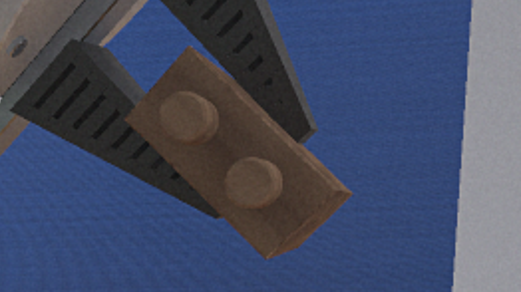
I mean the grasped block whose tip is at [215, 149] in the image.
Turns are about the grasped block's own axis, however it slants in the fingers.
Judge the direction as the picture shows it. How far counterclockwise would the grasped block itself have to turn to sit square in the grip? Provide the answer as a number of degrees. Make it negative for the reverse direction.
-3
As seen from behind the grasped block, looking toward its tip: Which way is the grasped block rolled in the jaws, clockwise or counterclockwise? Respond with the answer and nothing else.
Clockwise
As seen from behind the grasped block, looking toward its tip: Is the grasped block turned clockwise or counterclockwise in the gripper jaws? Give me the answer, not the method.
Clockwise
